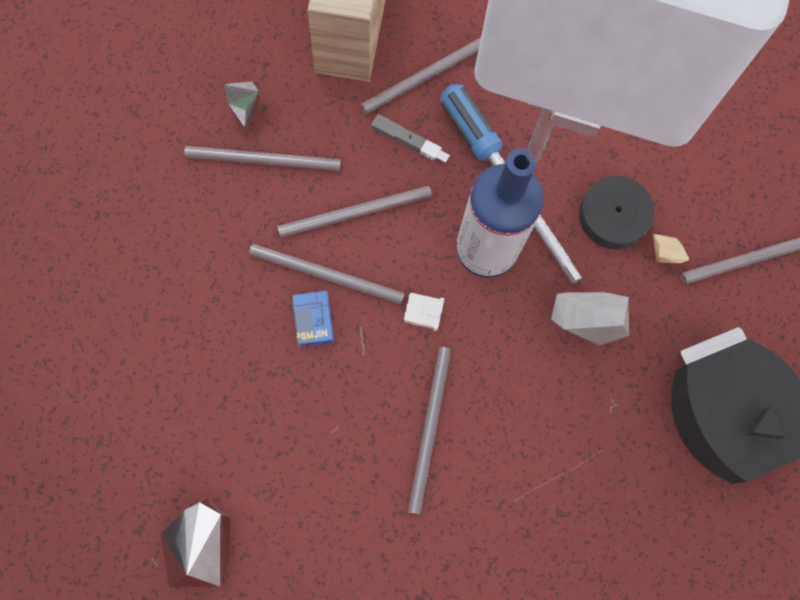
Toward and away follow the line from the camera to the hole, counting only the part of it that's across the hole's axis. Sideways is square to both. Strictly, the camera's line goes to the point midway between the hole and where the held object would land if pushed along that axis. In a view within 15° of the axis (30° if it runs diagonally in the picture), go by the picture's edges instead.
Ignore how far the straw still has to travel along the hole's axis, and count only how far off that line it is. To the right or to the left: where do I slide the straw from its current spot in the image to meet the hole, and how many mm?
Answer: To the left, 3 mm

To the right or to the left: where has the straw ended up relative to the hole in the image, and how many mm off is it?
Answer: To the right, 3 mm
